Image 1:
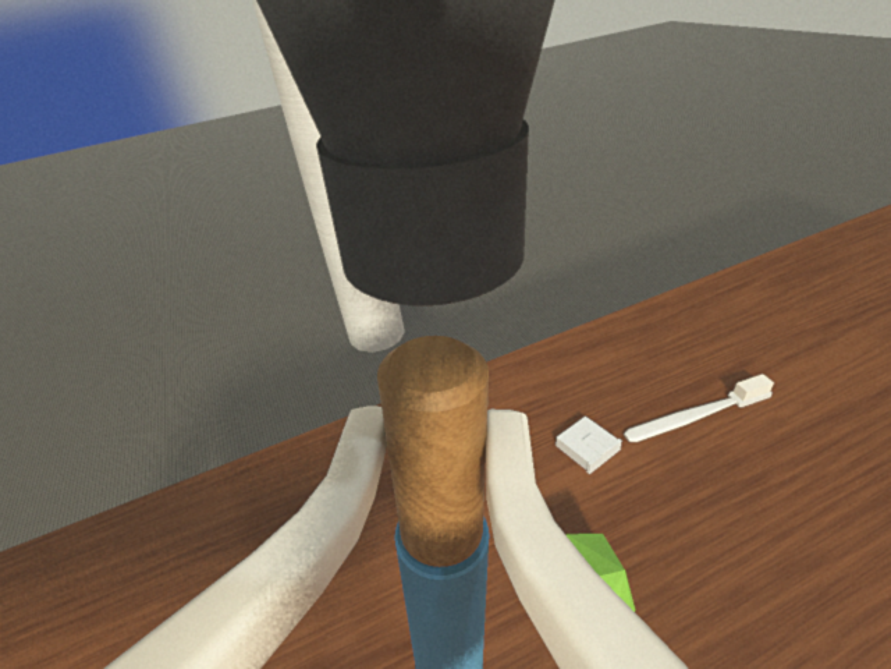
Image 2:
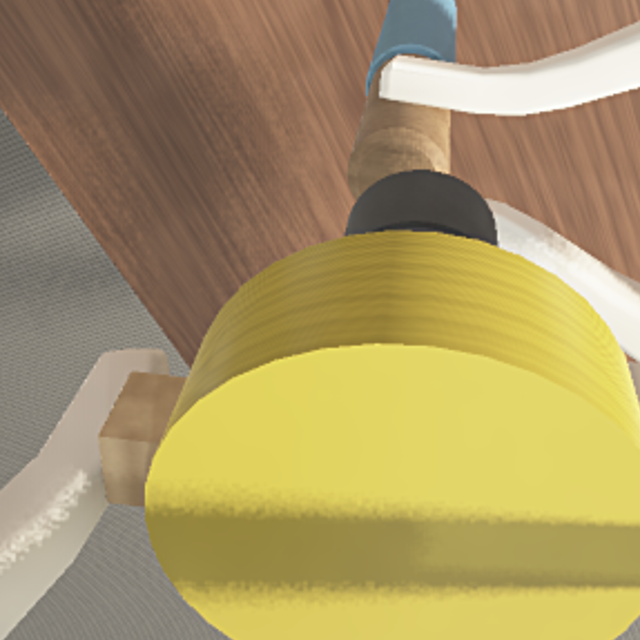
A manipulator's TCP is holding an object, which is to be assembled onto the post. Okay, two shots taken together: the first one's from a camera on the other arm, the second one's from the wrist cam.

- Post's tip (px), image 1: x=432, y=361
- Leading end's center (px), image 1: x=433, y=256
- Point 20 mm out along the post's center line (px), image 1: x=425, y=246
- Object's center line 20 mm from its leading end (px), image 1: x=417, y=75
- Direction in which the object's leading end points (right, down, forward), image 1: [0.07, 0.78, 0.62]
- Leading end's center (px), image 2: x=421, y=236
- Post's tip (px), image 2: x=397, y=180
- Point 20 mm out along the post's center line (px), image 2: x=388, y=237
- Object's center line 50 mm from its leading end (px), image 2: x=403, y=509
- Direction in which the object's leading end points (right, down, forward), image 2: [0.08, -0.52, 0.85]
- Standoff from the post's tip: 21.0 mm
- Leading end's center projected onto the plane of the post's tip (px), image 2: x=425, y=176
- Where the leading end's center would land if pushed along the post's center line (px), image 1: x=439, y=382

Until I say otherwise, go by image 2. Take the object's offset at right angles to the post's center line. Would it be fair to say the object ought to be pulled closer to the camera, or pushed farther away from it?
pushed

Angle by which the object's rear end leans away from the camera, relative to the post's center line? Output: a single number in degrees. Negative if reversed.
2

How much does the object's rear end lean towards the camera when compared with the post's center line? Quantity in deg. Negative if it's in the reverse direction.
-2

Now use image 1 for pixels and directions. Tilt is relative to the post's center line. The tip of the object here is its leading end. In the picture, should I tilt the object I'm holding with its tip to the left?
Yes

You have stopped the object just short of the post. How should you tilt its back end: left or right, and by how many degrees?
Right, 2°
